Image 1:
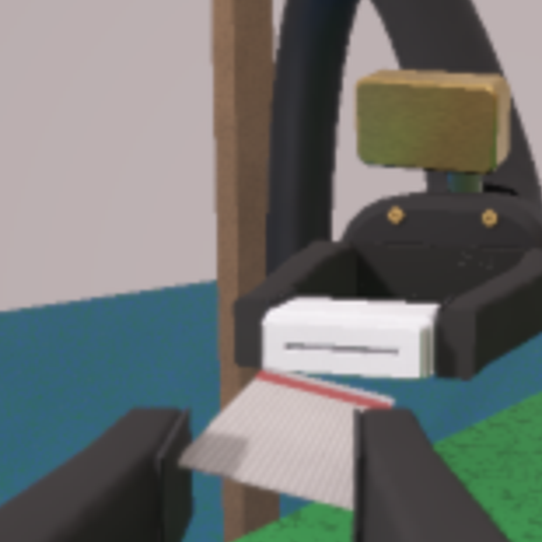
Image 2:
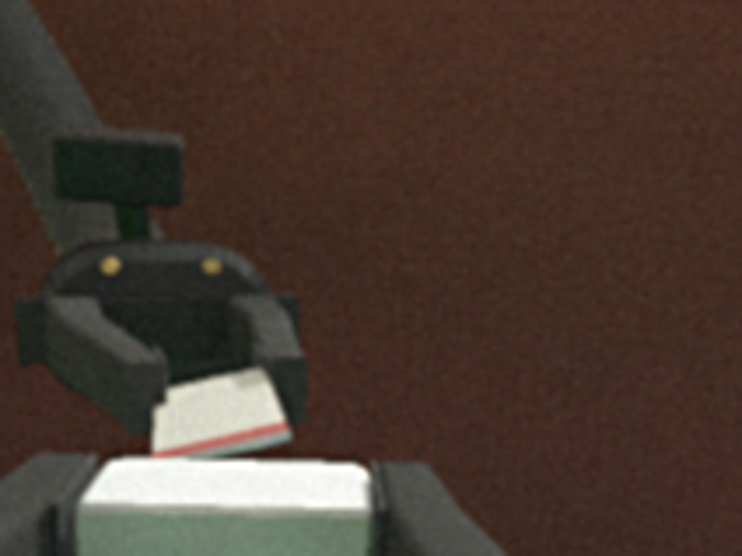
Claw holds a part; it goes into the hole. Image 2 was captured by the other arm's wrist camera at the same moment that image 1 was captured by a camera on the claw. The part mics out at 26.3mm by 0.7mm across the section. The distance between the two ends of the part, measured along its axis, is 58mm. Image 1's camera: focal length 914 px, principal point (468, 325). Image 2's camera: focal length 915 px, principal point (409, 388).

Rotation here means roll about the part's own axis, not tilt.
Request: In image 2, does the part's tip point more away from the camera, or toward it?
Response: Toward

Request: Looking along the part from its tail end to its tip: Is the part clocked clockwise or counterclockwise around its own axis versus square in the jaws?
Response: Clockwise

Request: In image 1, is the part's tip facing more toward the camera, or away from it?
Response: Away

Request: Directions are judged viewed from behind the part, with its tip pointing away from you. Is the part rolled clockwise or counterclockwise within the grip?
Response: Clockwise
